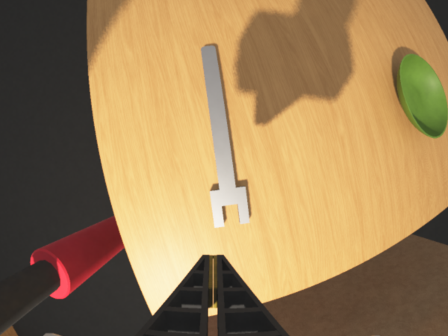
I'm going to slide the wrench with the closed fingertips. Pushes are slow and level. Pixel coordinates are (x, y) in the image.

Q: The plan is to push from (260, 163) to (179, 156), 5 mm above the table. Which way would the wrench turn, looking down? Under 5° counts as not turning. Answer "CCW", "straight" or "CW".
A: CW

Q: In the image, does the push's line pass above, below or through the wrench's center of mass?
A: Below it

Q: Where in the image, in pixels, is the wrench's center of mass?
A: (220, 138)

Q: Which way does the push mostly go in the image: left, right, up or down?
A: left
